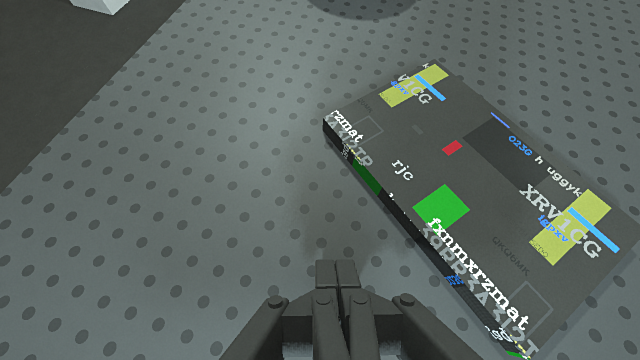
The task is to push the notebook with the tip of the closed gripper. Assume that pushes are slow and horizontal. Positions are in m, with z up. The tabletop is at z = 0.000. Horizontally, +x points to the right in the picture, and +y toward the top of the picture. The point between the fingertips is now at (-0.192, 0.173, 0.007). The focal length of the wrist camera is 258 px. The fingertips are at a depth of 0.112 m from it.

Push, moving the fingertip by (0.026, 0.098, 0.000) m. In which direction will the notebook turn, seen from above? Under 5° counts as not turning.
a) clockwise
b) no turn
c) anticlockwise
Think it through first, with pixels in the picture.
The push goes from (334, 277) to (374, 104).
In the picture, it goes mostly up.
The center of mass is at (463, 173).
The push's line passes left of the center of mass.
Pushing up, left of the center of mass, turns it clockwise.
Answer: a

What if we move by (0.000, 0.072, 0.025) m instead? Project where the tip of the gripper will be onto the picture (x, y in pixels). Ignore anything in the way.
(334, 109)

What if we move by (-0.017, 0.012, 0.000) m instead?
(296, 250)
